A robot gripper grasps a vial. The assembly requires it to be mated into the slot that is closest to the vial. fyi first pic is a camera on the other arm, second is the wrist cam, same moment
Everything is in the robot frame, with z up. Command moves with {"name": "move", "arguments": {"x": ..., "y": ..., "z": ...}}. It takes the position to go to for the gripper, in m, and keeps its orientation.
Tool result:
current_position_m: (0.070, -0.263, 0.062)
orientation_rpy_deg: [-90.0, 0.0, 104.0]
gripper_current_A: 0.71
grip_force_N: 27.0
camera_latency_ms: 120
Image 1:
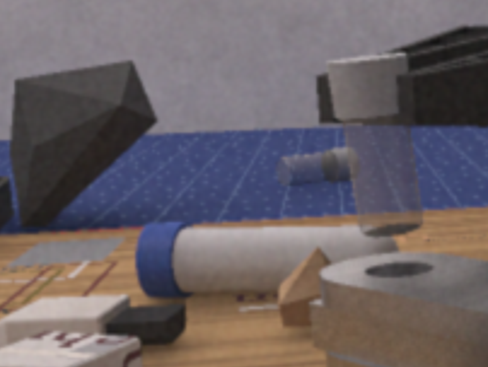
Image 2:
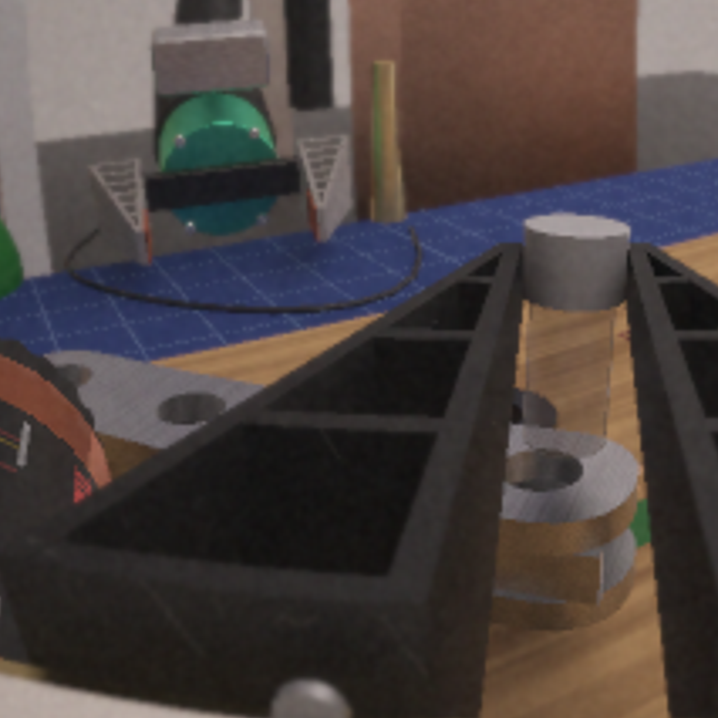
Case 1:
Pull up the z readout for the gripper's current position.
0.062
